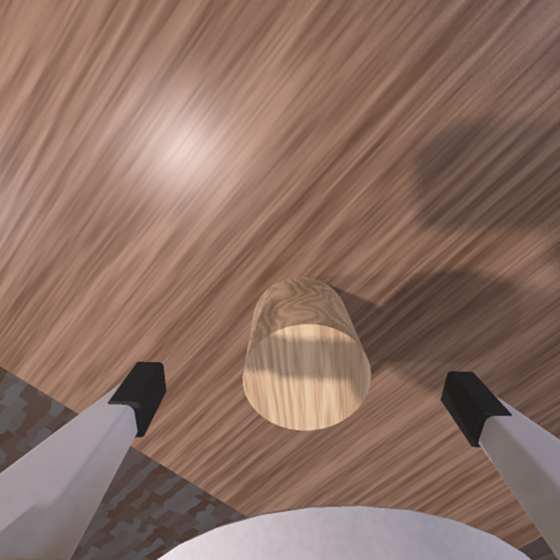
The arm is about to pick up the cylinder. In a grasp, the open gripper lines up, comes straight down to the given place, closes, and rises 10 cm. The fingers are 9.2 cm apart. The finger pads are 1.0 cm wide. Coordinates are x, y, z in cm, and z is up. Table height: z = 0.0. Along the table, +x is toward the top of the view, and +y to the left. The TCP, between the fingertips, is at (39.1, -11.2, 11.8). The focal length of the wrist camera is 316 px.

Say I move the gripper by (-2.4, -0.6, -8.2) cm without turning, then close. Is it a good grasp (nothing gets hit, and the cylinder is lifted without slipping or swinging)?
Yes

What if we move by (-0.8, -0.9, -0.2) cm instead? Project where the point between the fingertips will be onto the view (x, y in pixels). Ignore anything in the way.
(330, 397)

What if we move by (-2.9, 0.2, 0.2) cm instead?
(297, 452)

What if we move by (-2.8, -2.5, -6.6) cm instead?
(340, 345)
